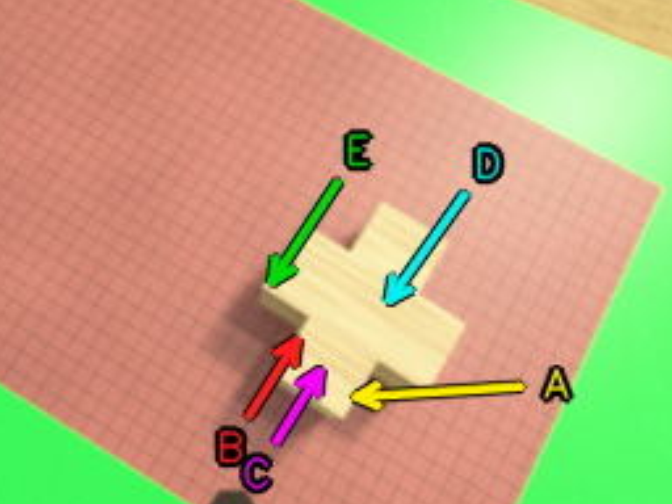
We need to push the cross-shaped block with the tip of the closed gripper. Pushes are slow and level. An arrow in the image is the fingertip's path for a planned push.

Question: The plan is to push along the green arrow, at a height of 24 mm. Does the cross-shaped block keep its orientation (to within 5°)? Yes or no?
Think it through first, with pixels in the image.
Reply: The push goes from (337, 182) to (272, 281).
In the image, it goes mostly down.
The center of mass is at (354, 312). Projected to the push's height, it's at (358, 309).
The push's line passes left of the center of mass.
Pushing down, left of the center of mass, turns it counterclockwise.
Answer: No
